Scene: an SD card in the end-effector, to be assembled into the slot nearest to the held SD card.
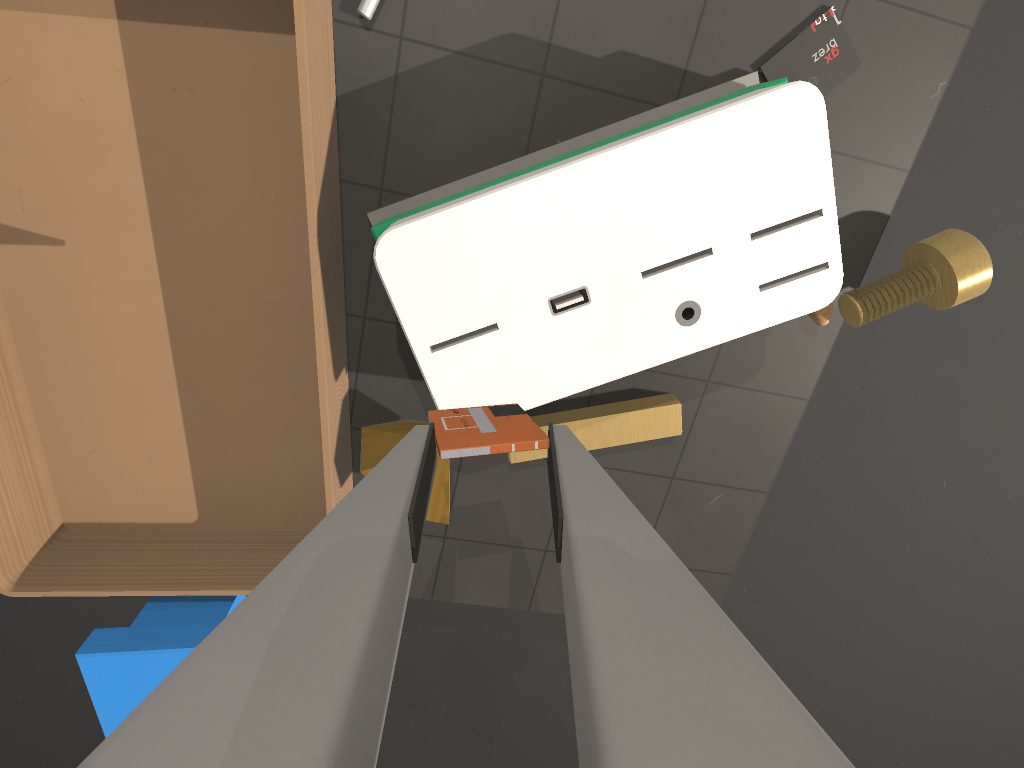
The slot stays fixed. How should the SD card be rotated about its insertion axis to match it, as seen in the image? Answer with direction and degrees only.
counterclockwise 18 degrees
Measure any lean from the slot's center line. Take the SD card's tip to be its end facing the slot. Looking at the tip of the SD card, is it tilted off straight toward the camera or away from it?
Away
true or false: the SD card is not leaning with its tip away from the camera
false
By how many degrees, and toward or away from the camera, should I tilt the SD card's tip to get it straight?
9 degrees, toward the camera.
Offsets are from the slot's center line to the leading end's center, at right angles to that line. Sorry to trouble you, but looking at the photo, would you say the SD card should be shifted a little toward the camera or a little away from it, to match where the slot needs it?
toward
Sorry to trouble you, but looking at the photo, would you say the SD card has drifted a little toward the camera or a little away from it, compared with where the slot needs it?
away
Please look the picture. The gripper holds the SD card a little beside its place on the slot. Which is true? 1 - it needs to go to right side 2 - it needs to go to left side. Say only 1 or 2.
2
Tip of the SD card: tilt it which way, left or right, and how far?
8° to the right
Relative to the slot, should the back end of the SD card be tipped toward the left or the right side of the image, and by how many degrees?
Toward the left side, 8 degrees
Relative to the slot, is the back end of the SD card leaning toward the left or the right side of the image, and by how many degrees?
Toward the right side, 8 degrees
